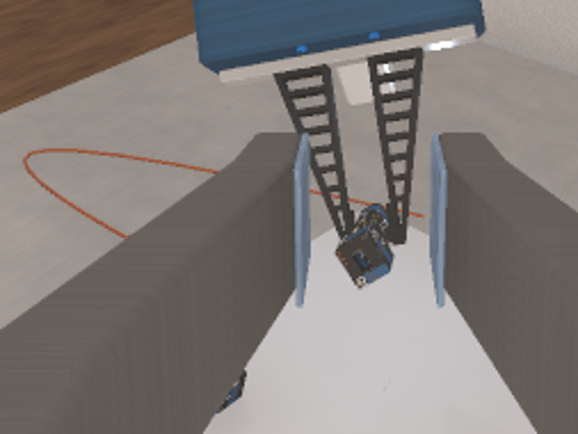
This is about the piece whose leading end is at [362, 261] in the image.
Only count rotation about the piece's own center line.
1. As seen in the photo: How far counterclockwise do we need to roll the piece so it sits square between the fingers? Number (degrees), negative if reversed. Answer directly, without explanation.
-22
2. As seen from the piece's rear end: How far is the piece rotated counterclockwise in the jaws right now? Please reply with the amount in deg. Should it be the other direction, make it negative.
-22
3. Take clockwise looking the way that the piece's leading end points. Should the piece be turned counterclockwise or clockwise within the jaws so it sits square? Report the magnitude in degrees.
22° counterclockwise
